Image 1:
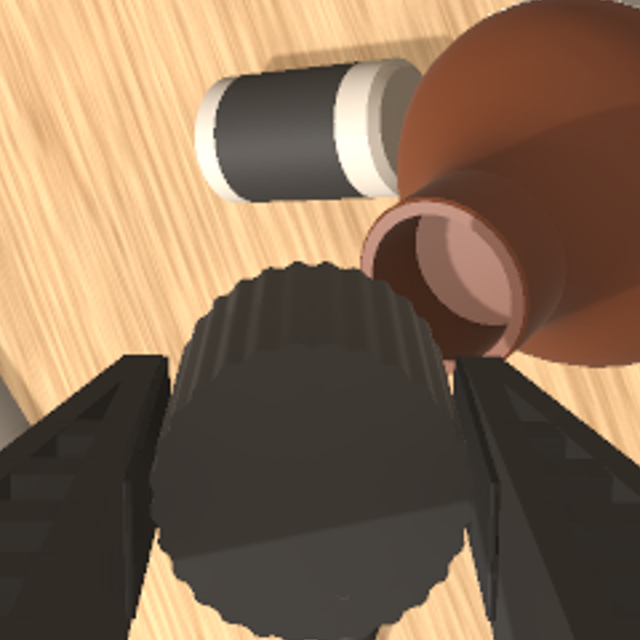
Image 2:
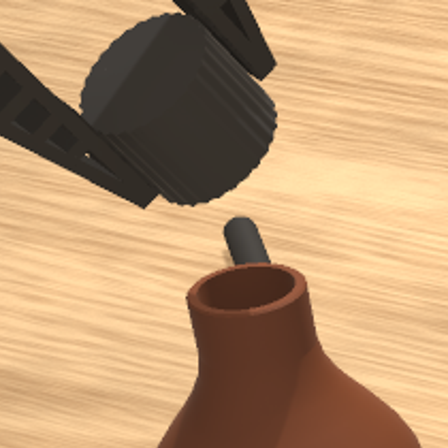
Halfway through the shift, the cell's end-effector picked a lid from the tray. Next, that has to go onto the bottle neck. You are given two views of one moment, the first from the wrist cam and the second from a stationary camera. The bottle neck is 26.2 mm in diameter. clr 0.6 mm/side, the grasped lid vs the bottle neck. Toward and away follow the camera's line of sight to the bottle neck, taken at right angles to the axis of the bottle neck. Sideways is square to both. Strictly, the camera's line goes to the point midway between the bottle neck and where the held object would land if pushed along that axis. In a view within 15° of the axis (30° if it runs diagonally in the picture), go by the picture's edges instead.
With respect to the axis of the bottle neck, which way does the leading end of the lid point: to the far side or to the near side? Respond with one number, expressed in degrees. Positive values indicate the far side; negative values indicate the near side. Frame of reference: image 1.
27
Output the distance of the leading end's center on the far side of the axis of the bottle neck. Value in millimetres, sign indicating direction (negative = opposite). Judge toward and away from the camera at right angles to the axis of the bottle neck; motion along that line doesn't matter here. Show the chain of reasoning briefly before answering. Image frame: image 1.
Image 1: leading end at (311, 390), bottle neck at (439, 288)
Image 2: leading end at (215, 146), bottle neck at (246, 287)
Let g be the gap along the axis, d the offset away from image 1's camera, and s the offset downward in image 1
s ≈ 0.1 mm
In image 1 it looks 18.9 mm out along the axis: 0.57 g + 0.82 d = 18.9
In image 2 it looks 30.2 mm out along the axis: 0.91 g + 0.39 d + 0.16 s = 30.2
Solving: g = 33.2 mm, d = 0.0 mm
Answer: 0.0
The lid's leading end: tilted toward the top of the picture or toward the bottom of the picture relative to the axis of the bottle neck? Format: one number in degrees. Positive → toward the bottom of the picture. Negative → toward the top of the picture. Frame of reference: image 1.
-19
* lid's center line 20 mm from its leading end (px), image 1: (311, 475)
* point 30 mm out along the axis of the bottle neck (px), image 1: (325, 378)
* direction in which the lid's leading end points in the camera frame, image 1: [0.00, -0.16, 0.99]
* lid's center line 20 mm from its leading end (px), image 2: (155, 86)
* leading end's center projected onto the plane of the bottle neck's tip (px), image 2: (245, 288)
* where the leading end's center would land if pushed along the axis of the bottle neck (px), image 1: (441, 287)
